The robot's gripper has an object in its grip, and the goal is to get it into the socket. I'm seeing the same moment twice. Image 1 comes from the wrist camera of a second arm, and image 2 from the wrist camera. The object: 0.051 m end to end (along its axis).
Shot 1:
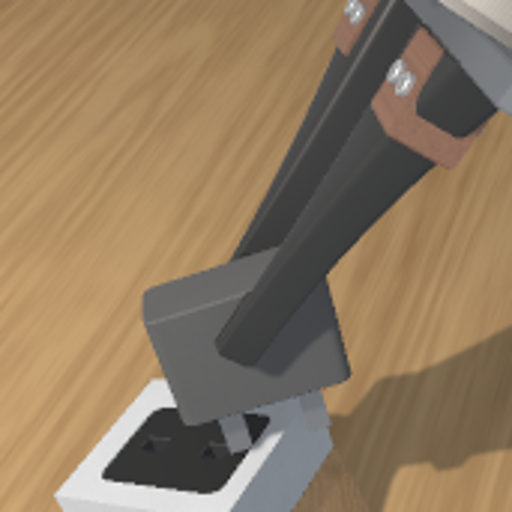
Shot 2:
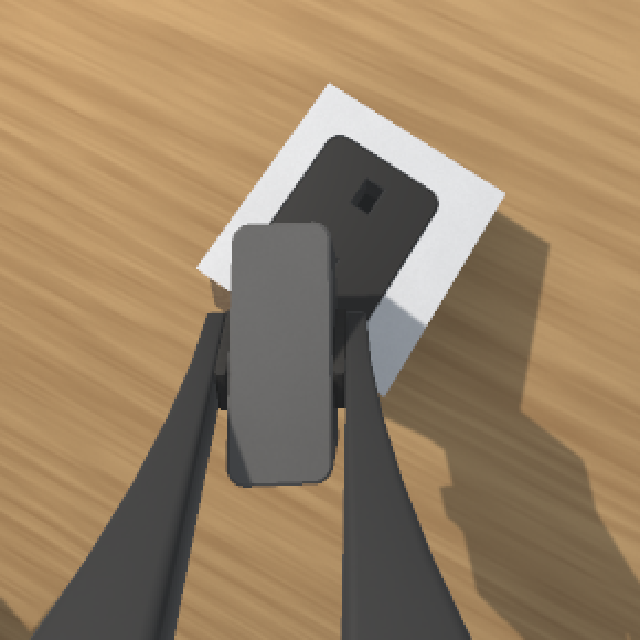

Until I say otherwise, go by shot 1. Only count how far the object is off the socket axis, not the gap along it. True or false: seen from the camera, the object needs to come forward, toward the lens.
False
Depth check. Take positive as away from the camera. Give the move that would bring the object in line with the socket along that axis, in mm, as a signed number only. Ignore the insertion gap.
+14.9
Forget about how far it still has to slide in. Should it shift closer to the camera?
No
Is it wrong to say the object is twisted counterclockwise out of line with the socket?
No
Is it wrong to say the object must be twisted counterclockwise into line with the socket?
Yes
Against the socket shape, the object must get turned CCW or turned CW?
CW
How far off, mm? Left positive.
-26.1 mm
